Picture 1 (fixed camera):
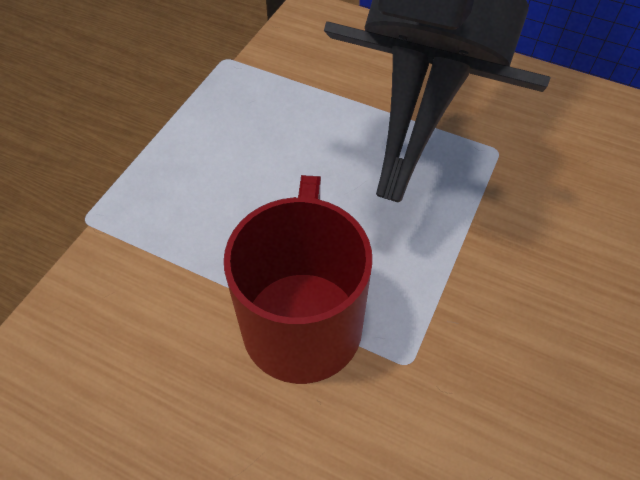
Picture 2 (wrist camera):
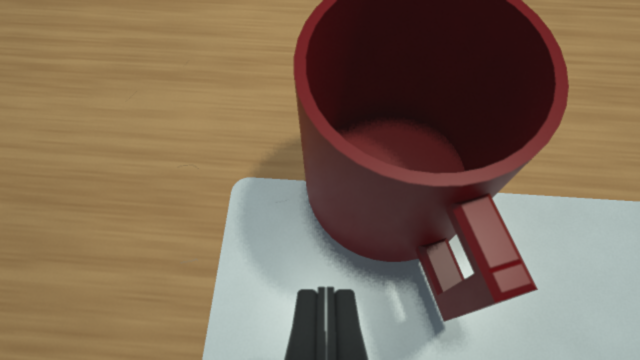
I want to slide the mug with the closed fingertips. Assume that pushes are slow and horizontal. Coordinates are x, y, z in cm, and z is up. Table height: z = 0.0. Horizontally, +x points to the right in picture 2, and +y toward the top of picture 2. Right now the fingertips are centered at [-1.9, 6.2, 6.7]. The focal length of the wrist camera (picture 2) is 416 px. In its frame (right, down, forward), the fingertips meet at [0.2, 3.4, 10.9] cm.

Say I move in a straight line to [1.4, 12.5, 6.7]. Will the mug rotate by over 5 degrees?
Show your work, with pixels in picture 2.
The push goes from [326, 309] to [427, 103].
In picture 2, it goes mostly up.
The center of mass is at [406, 156]. Projected to the push's height, it's at [423, 112].
The push's line passes through the center of mass.
Pushing up, through the center of mass, slides it with almost no turn.
Answer: No

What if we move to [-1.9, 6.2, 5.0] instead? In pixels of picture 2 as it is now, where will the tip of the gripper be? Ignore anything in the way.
[326, 316]

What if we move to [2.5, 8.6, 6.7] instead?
[480, 219]

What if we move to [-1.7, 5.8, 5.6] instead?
[335, 326]

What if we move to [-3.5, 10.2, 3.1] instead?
[283, 211]

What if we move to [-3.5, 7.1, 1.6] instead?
[283, 299]

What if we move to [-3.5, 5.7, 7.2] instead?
[261, 324]
